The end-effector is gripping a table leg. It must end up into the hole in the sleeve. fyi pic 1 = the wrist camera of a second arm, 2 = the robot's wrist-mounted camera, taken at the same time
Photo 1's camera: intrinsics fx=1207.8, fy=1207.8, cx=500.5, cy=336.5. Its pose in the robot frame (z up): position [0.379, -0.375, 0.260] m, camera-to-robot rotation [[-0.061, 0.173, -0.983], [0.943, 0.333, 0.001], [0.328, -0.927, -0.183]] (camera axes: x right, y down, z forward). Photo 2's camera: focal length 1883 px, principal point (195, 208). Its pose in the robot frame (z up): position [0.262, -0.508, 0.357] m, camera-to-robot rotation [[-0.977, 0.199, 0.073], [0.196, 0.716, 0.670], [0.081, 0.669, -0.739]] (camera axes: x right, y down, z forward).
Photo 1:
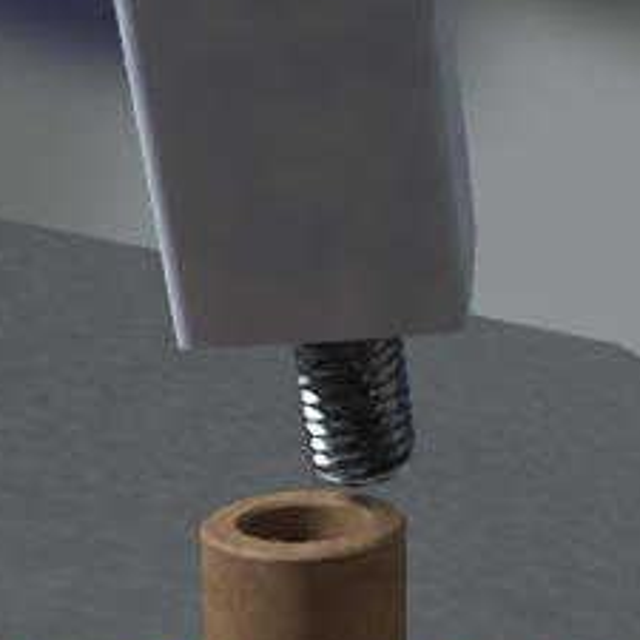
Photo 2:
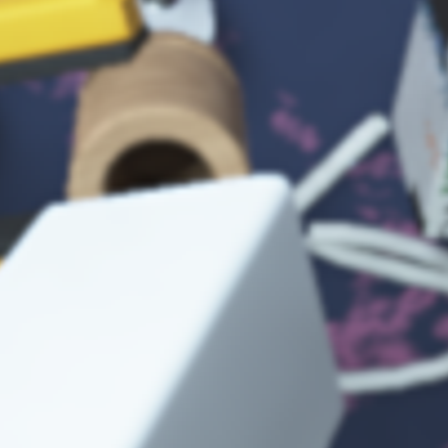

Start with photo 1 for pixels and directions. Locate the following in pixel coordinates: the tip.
(364, 460)
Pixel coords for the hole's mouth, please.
(304, 519)
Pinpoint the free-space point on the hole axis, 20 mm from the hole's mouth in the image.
(299, 295)
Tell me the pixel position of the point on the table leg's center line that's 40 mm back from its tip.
(303, 28)
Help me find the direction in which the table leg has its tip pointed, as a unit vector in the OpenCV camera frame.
[0.07, 0.90, 0.43]
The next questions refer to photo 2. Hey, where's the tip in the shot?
(241, 232)
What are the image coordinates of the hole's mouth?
(160, 194)
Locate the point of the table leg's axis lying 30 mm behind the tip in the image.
(154, 377)
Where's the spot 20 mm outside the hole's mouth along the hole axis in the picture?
(159, 284)
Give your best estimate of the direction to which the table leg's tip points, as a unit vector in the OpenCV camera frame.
[0.26, -0.38, 0.88]
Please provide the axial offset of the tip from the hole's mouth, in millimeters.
3.4 mm
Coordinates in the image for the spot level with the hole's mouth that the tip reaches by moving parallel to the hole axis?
(240, 217)
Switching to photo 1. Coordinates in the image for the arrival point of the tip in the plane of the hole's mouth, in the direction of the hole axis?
(365, 496)
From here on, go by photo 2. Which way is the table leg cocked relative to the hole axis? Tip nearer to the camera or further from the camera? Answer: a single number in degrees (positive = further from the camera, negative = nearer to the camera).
1
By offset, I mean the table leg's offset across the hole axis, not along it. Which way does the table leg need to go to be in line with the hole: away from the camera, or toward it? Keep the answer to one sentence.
It needs to go toward the camera.
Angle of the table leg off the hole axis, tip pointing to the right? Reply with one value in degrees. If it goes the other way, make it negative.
16
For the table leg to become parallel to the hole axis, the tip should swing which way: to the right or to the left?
left
